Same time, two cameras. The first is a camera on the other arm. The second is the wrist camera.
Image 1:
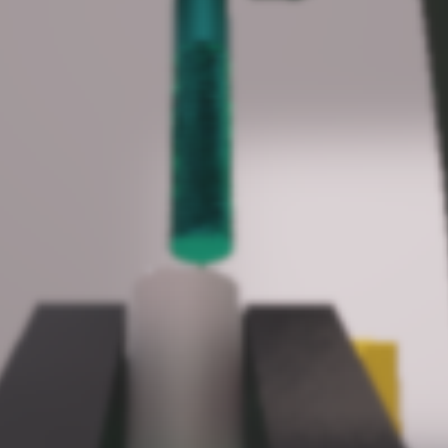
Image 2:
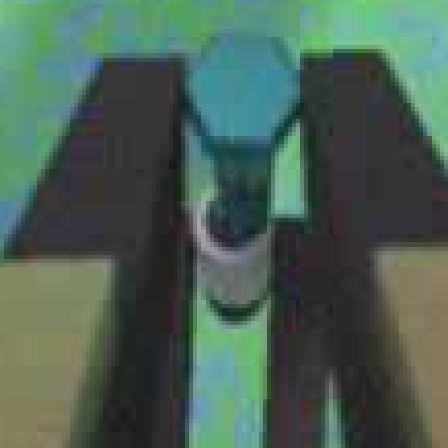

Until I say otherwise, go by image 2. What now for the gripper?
Shift the grasped fastener 2.2 mm left and 0.5 mm up in the image. Then push it straight in.
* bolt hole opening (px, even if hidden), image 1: (186, 289)
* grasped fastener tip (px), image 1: (201, 250)
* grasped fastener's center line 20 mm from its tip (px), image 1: (201, 135)
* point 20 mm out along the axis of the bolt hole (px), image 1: (187, 169)
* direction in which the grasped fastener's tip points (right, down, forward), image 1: [0.01, 0.75, -0.66]
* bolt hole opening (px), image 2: (233, 219)
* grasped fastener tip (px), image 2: (244, 213)
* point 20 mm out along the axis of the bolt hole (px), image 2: (232, 189)
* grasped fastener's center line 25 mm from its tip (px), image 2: (244, 174)
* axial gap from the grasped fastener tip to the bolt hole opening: 5.9 mm
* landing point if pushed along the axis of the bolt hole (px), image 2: (245, 222)
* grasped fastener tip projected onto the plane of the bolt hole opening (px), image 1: (201, 288)
